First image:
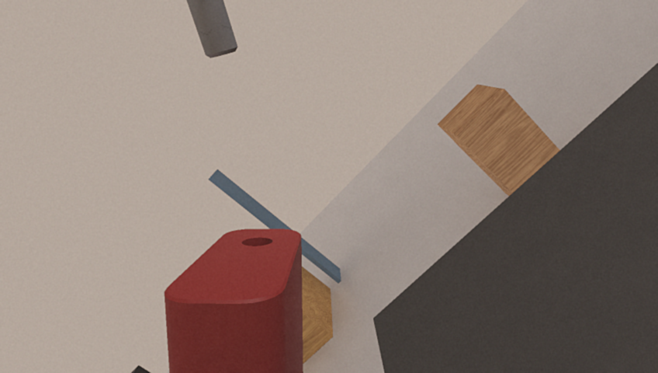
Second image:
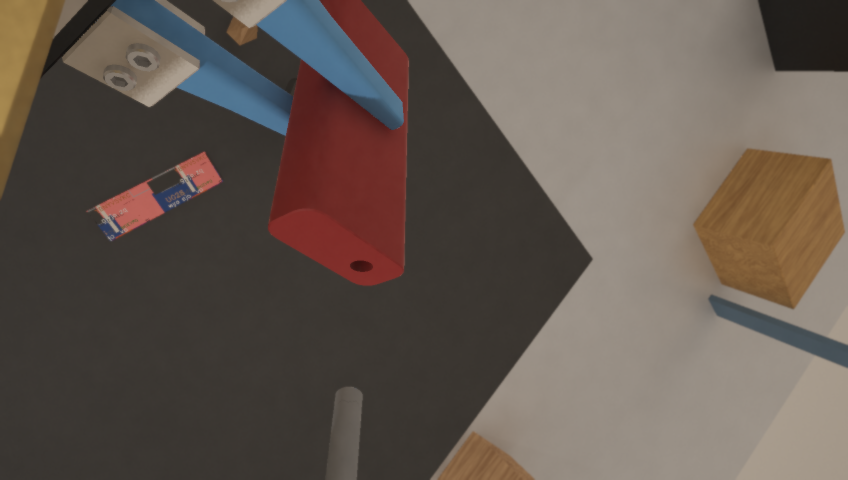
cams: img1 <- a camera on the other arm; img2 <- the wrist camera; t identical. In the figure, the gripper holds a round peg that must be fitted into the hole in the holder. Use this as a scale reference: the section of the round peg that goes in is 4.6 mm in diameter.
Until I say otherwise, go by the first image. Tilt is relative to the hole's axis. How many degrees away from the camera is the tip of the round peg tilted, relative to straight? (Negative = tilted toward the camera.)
12°

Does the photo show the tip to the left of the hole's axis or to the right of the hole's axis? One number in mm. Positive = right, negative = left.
-4.1

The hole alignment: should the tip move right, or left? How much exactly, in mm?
4.1 mm right

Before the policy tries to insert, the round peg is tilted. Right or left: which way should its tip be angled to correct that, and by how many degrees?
Left, 16 degrees

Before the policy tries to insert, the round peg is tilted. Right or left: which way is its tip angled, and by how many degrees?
Right, 16 degrees
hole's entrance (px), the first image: (257, 241)
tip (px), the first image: (223, 54)
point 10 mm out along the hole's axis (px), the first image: (255, 179)
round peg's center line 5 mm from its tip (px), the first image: (210, 16)
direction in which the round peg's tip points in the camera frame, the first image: [0.23, 0.89, 0.39]
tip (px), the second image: (349, 392)
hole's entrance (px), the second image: (361, 266)
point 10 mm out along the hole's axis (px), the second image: (358, 309)
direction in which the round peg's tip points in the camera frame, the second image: [-0.04, -0.61, 0.79]
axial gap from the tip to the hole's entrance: 28.1 mm
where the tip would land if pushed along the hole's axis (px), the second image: (360, 253)
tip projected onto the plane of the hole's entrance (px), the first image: (230, 249)

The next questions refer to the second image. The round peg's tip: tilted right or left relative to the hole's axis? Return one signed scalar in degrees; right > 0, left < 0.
+1
